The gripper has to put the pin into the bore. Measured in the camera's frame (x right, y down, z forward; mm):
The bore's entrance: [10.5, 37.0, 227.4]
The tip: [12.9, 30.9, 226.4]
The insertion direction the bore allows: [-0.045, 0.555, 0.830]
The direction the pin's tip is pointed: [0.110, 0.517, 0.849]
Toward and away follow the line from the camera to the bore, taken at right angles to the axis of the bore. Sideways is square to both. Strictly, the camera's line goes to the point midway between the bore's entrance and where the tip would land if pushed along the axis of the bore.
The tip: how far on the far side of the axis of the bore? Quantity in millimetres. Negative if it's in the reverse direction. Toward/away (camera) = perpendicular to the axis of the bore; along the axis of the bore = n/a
+4.8

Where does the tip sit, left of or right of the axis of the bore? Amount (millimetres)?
1.2 mm right

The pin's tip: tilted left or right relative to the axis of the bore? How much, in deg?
8 degrees right

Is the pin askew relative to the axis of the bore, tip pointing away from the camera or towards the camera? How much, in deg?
4 degrees away
